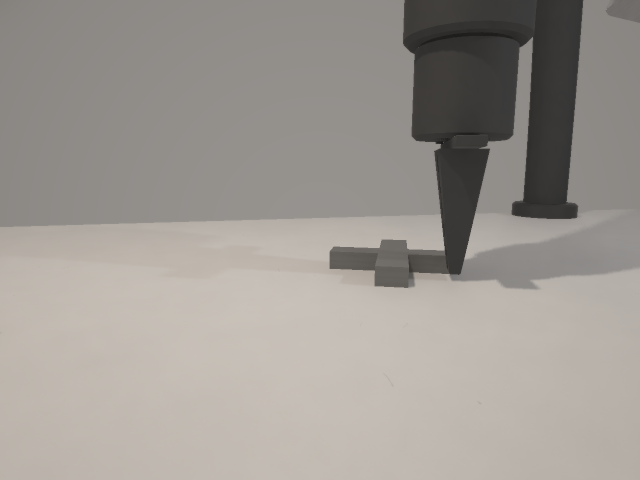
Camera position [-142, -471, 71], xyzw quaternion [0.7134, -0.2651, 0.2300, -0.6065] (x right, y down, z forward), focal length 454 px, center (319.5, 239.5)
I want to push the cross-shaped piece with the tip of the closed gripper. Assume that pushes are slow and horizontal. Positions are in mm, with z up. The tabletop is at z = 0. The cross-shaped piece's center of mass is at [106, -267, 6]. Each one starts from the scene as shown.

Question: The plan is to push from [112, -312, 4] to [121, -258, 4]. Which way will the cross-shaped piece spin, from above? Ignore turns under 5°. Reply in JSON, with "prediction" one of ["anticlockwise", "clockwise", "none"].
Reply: {"prediction": "anticlockwise"}

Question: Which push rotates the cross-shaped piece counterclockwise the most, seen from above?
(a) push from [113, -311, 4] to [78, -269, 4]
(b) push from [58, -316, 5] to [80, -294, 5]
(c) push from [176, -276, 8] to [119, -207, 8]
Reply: (c)

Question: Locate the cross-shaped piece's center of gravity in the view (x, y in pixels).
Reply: [392, 259]

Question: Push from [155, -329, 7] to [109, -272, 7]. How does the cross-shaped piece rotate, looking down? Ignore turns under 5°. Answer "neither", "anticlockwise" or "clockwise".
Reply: neither

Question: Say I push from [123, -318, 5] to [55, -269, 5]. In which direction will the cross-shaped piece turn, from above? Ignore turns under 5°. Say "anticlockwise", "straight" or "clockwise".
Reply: clockwise

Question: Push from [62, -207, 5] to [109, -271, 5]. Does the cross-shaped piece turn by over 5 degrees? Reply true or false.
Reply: false

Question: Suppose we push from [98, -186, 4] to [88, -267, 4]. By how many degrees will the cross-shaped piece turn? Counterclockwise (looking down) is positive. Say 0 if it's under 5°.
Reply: 40

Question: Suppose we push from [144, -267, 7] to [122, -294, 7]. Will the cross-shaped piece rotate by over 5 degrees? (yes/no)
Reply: yes

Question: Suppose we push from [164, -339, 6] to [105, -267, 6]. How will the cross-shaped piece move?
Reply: It slides along with almost no turn.

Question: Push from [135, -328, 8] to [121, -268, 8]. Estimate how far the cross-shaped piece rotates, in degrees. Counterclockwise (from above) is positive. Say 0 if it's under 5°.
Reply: 15

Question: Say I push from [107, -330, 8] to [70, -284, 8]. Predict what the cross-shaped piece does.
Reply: It slides, and turns clockwise by about 20° (seen from above).

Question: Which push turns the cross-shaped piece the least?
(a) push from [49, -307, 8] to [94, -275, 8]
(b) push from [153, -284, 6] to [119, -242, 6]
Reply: (a)

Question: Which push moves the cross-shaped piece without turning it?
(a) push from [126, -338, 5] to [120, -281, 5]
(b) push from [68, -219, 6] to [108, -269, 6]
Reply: (b)
